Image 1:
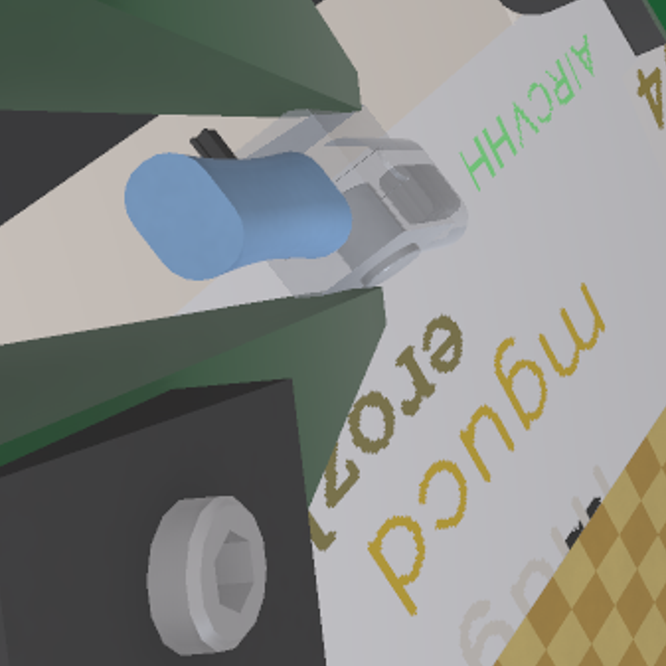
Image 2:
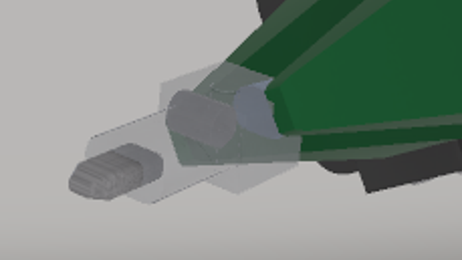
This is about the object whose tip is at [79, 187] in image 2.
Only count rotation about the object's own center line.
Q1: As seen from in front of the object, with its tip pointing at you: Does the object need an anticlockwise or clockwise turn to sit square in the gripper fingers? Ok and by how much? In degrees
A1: anticlockwise, 31 degrees
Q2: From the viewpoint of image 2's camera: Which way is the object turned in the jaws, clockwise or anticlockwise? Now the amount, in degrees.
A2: clockwise, 31 degrees
